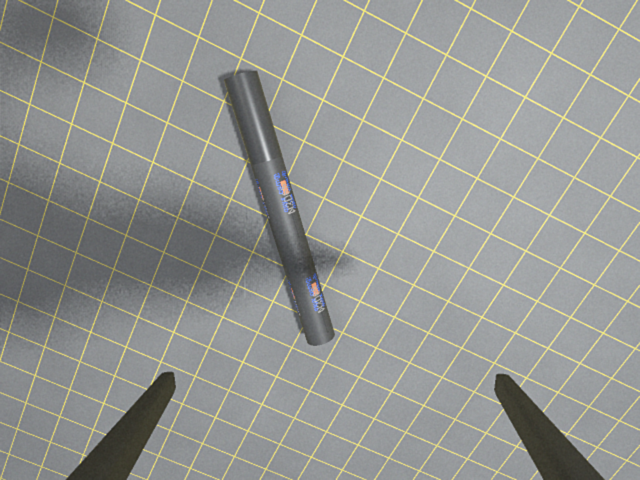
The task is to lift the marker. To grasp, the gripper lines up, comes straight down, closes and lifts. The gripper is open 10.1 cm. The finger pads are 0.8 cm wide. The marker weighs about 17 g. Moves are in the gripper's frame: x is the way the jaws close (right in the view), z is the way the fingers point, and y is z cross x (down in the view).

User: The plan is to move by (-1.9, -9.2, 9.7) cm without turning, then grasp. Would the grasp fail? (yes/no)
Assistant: no

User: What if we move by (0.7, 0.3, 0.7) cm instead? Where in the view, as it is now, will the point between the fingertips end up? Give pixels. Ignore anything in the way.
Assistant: (353, 377)

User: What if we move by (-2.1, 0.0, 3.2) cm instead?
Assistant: (279, 331)

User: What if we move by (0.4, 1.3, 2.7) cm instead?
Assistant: (343, 368)

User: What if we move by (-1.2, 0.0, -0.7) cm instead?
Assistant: (294, 396)
